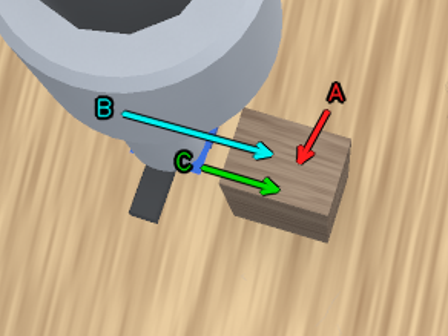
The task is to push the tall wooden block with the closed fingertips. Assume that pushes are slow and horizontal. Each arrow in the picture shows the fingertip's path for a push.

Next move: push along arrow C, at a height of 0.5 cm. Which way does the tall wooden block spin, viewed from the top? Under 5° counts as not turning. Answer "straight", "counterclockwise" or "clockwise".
straight
